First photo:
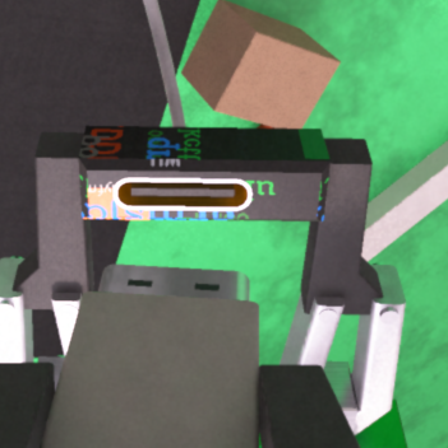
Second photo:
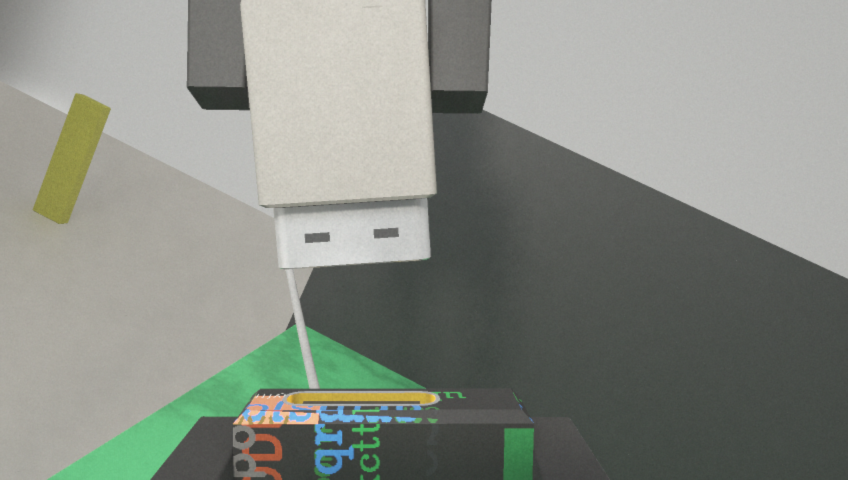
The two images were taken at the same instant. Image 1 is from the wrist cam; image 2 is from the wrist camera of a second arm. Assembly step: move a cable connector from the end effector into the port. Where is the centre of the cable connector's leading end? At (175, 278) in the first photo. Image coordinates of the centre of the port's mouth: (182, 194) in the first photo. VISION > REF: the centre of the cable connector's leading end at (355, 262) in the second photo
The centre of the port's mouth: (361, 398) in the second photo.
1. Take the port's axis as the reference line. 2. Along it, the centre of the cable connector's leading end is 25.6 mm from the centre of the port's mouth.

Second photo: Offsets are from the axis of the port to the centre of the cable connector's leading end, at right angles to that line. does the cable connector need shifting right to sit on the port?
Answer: yes
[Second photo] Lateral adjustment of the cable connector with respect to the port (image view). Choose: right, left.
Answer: Right
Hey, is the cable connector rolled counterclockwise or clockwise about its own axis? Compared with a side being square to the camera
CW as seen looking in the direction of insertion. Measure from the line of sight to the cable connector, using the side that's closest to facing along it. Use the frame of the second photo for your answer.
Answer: Clockwise
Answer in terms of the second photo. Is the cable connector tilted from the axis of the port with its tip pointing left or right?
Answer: Right
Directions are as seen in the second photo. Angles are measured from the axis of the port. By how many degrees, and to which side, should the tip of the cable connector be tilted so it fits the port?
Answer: 4° to the left
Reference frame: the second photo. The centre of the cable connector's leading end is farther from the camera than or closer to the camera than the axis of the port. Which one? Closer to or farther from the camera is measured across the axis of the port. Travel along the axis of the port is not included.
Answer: Closer
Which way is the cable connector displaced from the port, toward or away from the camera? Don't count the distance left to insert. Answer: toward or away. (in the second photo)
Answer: toward
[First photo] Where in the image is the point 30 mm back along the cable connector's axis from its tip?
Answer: (158, 405)
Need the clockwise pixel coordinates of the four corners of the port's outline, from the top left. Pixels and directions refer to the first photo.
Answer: (117, 181), (248, 182), (246, 207), (118, 206)
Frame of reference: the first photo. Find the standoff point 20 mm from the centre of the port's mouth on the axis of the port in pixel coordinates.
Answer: (181, 252)
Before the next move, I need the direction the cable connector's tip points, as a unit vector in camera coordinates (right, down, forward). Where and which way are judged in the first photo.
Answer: [0.07, -0.51, 0.86]
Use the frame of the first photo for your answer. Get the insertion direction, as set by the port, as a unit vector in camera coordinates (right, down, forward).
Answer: [0.00, -0.49, 0.87]
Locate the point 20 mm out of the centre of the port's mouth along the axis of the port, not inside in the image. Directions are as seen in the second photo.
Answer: (361, 291)
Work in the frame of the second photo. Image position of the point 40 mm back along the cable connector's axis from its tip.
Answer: (337, 32)
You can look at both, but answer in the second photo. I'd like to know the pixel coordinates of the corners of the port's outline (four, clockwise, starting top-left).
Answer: (290, 392), (434, 392), (436, 404), (284, 404)
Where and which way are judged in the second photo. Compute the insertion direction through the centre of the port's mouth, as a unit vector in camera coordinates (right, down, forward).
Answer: [-0.01, 1.00, 0.10]
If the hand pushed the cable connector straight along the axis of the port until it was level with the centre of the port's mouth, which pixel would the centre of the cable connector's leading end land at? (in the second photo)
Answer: (355, 401)
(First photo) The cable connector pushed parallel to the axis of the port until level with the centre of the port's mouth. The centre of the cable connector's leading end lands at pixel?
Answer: (177, 201)
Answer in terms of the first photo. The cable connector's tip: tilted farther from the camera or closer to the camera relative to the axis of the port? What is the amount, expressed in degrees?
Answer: Closer, 1°
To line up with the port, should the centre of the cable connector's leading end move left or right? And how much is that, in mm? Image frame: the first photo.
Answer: Right, 1 mm
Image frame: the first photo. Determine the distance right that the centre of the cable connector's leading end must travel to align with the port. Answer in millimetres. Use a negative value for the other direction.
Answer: 1
